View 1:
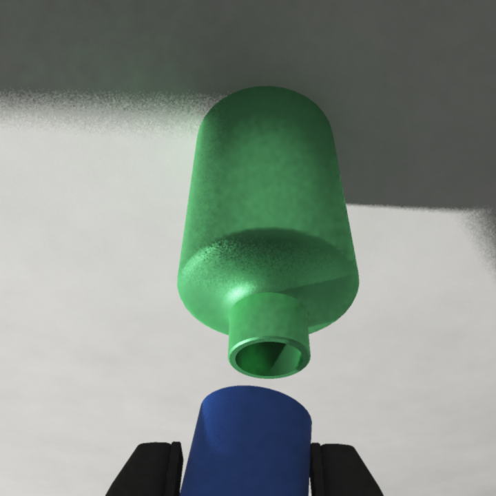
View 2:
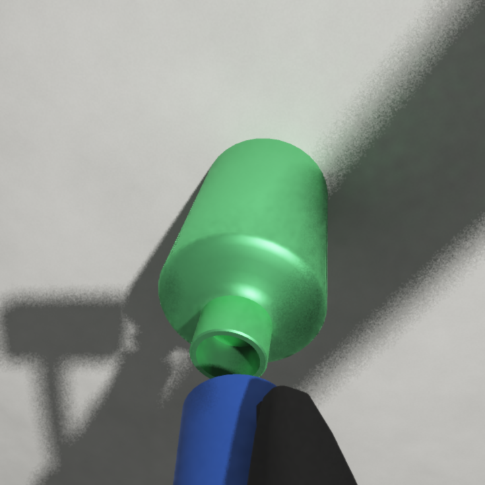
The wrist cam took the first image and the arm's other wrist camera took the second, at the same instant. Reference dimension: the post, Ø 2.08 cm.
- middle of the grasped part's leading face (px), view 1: (255, 417)
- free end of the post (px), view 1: (269, 359)
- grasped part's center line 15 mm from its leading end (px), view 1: (245, 485)
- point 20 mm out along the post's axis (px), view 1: (270, 439)
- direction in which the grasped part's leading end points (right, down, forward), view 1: [0.14, -0.65, 0.75]
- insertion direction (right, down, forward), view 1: [0.01, -0.74, 0.68]
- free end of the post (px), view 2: (227, 358)
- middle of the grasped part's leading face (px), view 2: (236, 412)
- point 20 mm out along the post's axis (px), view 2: (212, 425)
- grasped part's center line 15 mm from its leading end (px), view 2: (236, 472)
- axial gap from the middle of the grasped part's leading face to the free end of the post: 16.5 mm
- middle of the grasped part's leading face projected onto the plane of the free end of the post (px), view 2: (247, 358)
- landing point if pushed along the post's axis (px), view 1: (255, 351)
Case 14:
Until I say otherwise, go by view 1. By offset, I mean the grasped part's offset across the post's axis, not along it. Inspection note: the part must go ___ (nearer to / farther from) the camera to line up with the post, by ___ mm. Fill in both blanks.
Farther from, 4.0 mm
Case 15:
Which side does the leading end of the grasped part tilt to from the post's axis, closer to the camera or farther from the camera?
farther
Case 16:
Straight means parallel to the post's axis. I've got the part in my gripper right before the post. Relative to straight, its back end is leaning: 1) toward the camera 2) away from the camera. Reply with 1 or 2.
1
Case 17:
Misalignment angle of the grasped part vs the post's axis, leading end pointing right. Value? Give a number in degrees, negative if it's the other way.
7
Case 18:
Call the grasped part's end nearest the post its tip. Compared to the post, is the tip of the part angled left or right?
Right.
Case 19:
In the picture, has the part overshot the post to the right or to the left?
It has overshot to the left.
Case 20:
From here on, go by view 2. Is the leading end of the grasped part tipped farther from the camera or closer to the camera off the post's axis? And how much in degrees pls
farther, 5°
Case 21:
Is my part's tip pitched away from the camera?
Yes.
